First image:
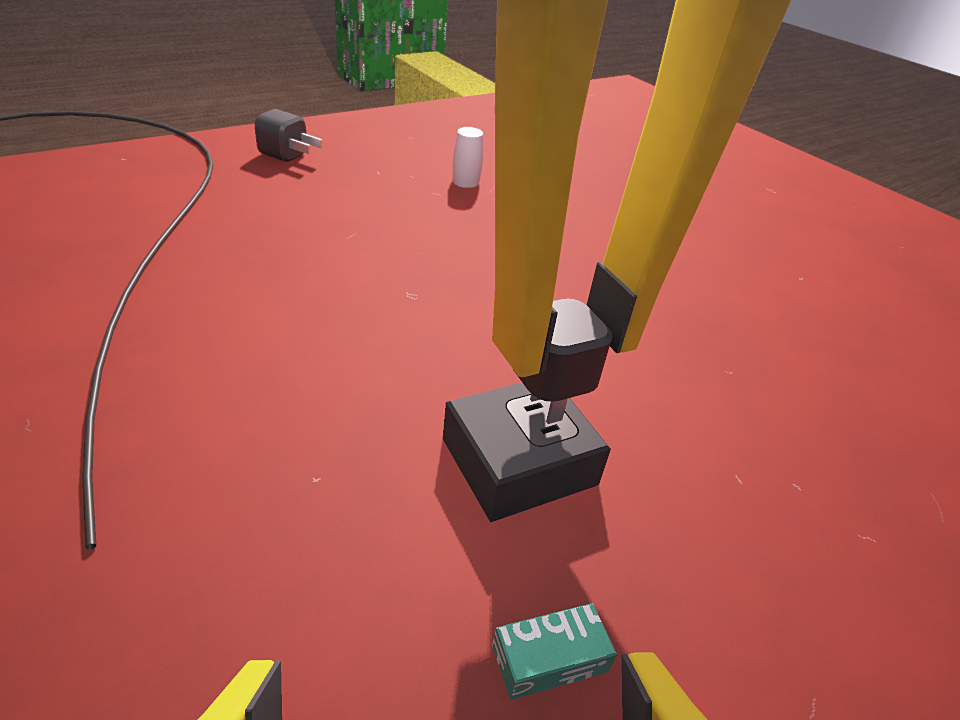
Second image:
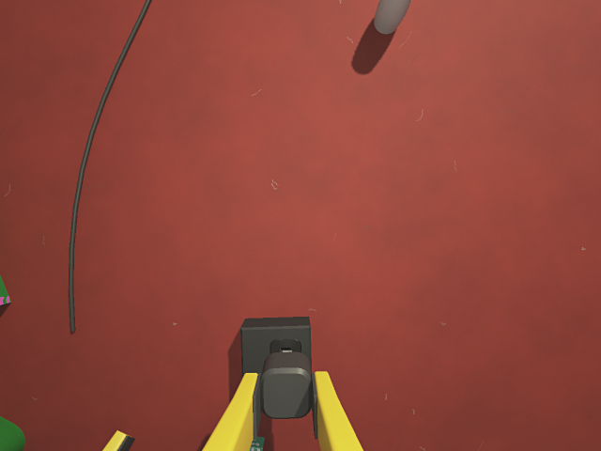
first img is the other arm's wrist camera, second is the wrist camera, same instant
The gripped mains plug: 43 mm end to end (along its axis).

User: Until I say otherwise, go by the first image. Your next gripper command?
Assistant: Shift the gripped mains plug 0.9 mm left and 0.9 mm toward the camera. Then slide it straight in.
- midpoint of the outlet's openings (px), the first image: (541, 417)
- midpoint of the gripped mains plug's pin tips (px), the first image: (545, 410)
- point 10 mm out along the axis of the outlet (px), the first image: (545, 399)
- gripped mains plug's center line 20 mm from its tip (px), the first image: (554, 371)
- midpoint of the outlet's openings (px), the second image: (285, 358)
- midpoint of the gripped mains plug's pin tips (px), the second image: (287, 360)
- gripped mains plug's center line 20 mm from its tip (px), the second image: (287, 375)
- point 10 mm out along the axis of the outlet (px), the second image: (285, 365)
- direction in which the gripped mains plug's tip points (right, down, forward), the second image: [0.00, -0.01, 1.00]
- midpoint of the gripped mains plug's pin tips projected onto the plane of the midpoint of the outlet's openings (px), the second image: (287, 358)
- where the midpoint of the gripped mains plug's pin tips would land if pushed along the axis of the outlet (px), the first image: (544, 416)
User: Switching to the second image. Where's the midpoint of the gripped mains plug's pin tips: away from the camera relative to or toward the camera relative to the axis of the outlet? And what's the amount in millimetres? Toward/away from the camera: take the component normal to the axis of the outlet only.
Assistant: 0.3 mm toward
